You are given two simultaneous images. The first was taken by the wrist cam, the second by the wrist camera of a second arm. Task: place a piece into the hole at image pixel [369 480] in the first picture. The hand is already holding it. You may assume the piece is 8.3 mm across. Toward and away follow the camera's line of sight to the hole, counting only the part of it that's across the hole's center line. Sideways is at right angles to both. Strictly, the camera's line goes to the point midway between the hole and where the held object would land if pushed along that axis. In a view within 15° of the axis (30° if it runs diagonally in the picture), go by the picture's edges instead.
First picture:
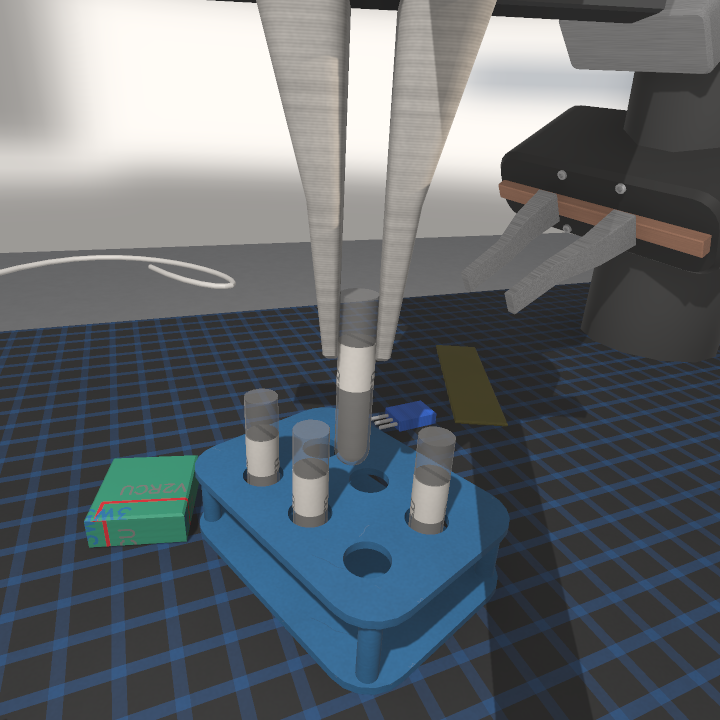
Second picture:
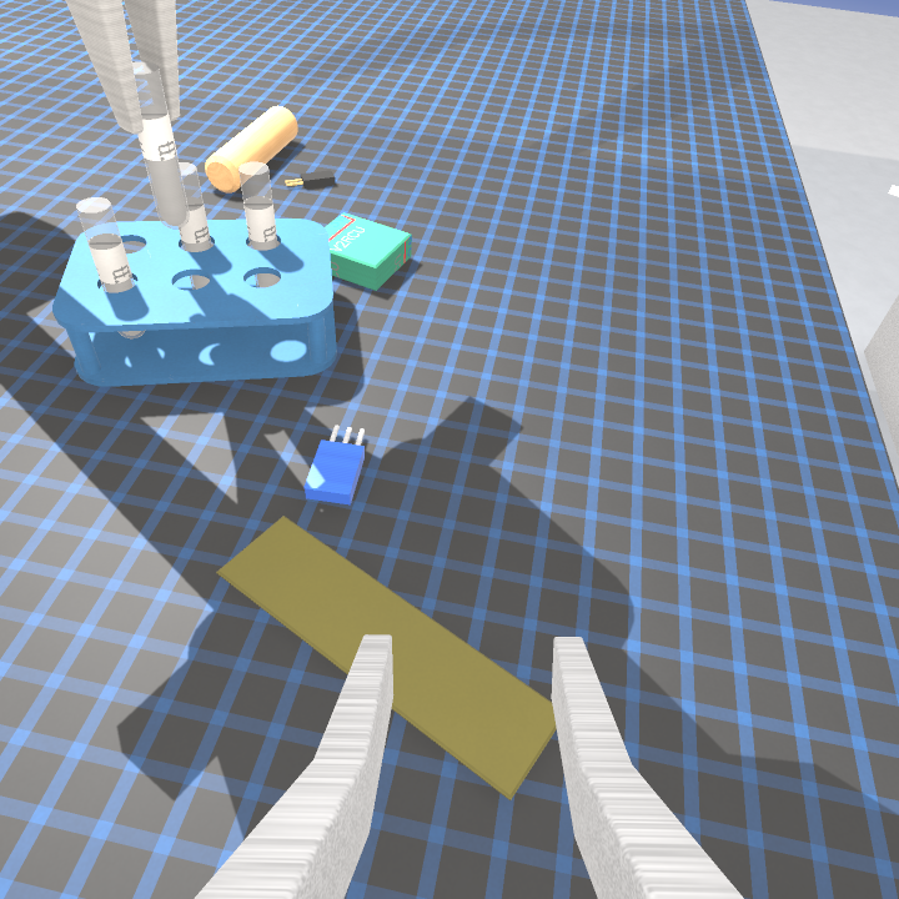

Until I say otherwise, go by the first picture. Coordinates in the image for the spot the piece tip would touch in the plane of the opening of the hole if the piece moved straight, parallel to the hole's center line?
[349, 499]
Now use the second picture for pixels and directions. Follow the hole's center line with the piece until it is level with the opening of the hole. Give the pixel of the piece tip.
[184, 261]
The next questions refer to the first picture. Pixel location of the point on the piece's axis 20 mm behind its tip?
[354, 388]
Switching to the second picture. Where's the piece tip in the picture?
[176, 226]
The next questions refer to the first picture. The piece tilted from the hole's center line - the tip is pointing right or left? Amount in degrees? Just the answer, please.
0°
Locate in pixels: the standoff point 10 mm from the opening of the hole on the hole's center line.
[371, 448]
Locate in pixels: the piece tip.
[351, 462]
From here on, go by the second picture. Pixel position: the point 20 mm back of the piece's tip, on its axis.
[160, 157]
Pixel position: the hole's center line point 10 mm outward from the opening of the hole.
[184, 248]
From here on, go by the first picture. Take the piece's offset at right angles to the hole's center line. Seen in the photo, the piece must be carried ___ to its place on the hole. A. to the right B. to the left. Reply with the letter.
A
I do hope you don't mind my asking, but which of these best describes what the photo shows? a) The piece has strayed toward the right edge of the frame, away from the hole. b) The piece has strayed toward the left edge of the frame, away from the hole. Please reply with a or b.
b
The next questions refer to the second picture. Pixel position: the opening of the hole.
[191, 279]
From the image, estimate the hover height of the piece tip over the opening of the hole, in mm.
11
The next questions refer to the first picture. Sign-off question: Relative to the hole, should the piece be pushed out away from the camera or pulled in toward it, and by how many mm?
Out away from the camera, 9 mm
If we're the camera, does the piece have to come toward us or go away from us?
away from us
